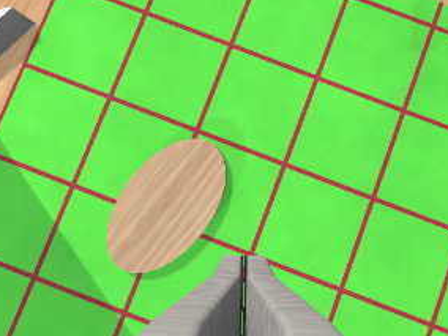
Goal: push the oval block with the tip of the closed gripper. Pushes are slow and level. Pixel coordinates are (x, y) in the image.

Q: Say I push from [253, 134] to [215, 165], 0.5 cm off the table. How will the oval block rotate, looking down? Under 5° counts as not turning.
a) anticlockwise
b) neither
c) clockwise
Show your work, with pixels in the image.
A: In the image, it goes mostly left.
The center of mass is at [168, 203].
The push's line passes through the center of mass.
Pushing left, through the center of mass, slides it with almost no turn.
Answer: b
